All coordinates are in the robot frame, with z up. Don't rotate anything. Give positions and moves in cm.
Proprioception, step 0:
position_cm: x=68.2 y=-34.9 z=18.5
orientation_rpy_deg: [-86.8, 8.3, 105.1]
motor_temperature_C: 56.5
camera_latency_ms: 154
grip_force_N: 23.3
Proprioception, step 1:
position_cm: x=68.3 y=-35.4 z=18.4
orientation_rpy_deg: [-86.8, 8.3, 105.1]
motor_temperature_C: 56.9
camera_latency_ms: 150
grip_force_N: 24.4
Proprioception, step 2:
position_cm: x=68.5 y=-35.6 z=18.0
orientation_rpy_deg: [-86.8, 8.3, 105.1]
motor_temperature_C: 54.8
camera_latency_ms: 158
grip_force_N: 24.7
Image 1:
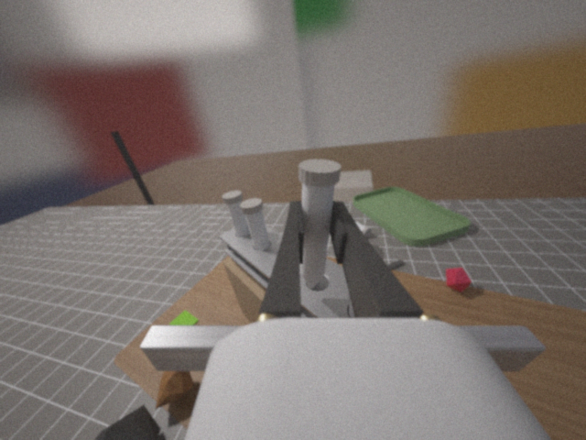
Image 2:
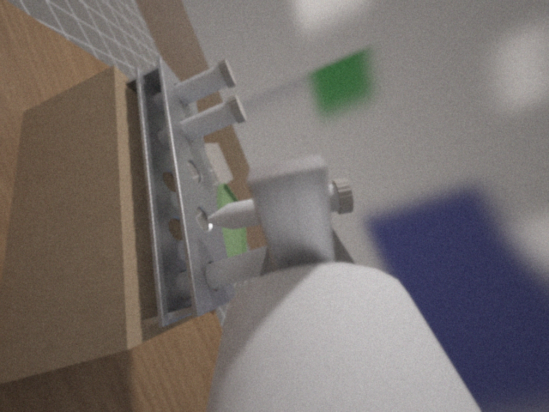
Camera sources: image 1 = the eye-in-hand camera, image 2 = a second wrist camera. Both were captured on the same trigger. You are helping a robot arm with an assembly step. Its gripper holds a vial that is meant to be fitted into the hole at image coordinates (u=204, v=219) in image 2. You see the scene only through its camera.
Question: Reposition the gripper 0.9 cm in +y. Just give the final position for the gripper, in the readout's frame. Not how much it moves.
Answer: x=68.5 y=-34.7 z=18.0
